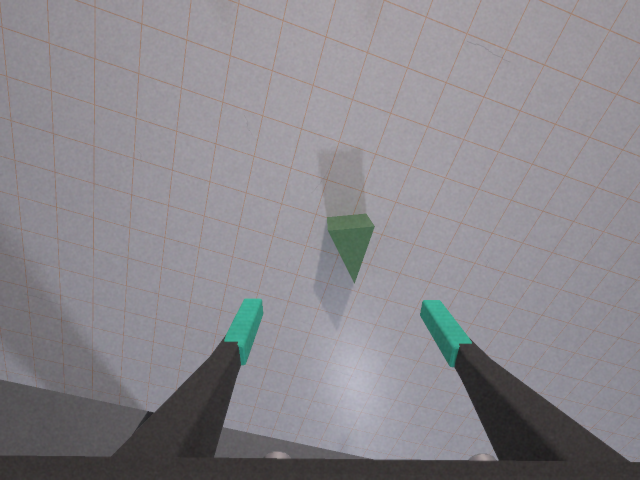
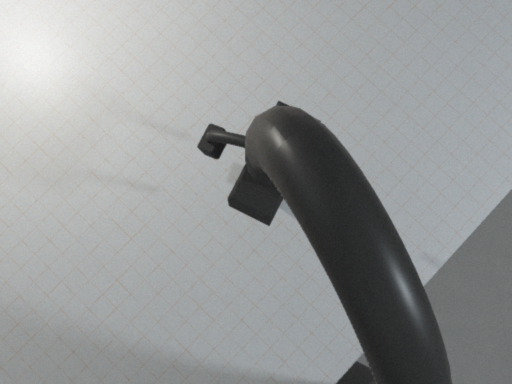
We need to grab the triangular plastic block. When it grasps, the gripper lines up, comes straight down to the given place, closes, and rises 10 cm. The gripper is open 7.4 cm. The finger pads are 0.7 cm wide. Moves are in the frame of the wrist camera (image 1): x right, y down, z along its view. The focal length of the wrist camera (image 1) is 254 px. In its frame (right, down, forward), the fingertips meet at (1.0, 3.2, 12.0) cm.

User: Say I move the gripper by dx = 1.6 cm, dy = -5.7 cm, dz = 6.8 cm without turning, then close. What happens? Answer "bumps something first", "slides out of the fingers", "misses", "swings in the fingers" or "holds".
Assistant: misses
